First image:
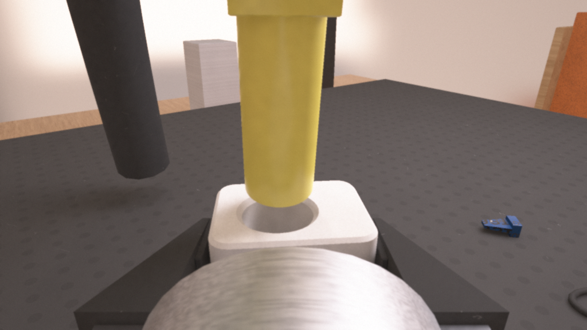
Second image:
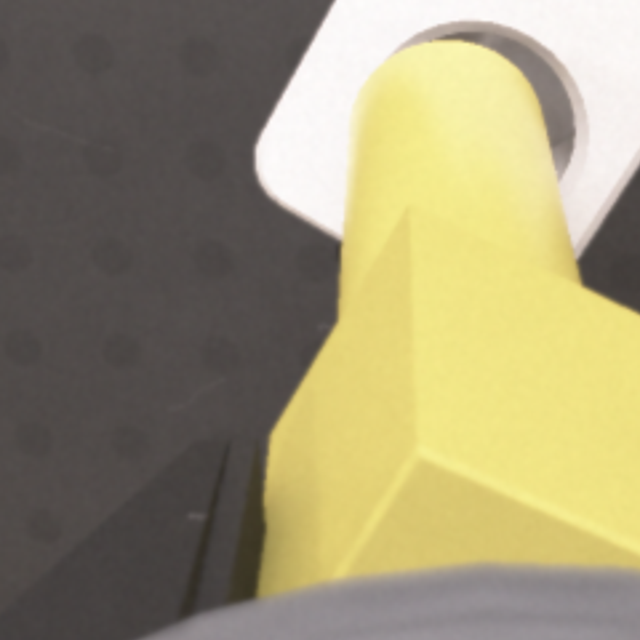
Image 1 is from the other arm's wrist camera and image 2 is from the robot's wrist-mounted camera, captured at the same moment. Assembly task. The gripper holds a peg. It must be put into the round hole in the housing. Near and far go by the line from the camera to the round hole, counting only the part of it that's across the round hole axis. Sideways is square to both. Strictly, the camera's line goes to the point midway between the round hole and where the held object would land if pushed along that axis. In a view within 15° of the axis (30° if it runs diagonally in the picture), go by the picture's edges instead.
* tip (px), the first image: [279, 184]
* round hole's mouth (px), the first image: [277, 210]
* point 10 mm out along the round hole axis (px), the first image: [277, 186]
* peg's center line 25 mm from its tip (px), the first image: [280, 125]
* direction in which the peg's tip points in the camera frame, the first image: [-0.03, 0.82, 0.58]
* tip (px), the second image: [446, 134]
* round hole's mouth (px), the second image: [474, 132]
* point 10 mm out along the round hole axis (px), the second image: [463, 154]
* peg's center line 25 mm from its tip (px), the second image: [453, 215]
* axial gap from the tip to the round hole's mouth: 9 mm
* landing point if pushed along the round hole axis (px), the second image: [456, 115]
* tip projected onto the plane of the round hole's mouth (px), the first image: [279, 205]
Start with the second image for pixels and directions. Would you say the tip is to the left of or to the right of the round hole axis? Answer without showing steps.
left
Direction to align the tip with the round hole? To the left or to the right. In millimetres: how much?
3 mm right
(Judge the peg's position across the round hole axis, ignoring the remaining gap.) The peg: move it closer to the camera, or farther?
Farther
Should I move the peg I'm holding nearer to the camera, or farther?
I should move it farther.
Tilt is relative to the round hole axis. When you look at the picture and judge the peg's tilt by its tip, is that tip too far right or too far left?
The tip is too far left.
